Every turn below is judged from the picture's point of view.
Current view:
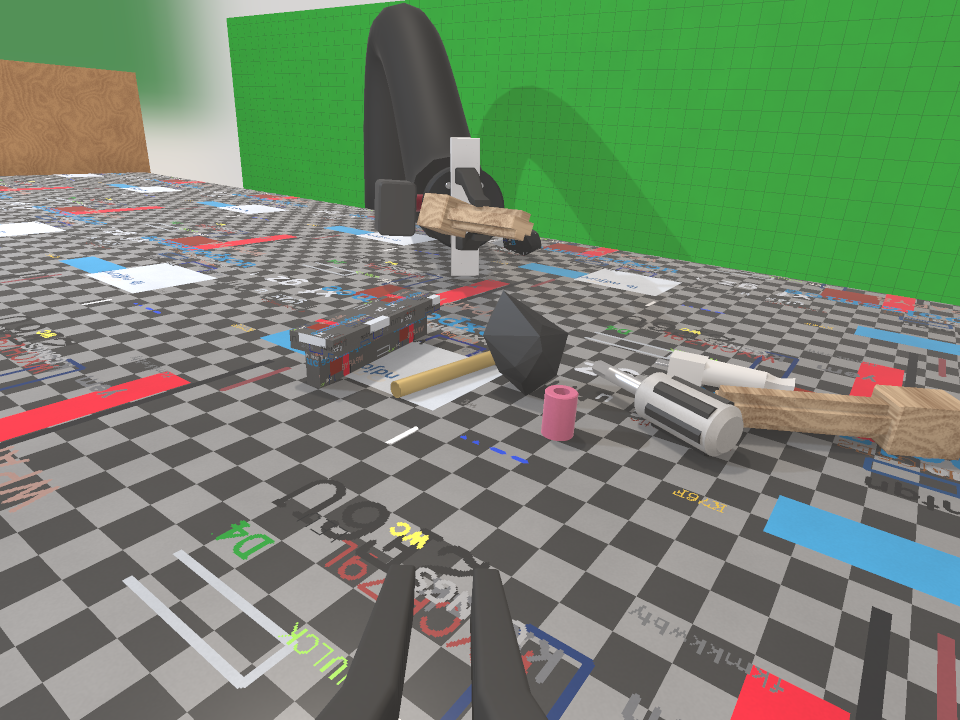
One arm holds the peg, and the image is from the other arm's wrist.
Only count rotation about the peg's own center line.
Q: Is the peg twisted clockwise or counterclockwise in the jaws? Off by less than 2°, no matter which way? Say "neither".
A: clockwise
